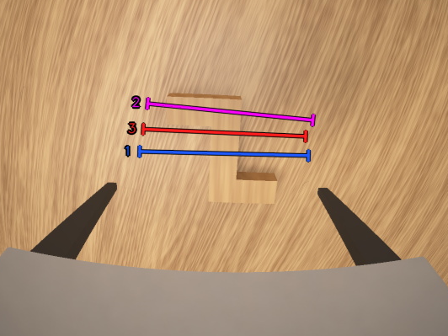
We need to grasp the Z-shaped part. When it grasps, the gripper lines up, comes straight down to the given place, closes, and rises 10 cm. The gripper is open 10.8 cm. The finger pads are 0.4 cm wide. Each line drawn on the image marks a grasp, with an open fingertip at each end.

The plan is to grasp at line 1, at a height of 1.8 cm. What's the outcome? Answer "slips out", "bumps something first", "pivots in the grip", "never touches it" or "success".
never touches it
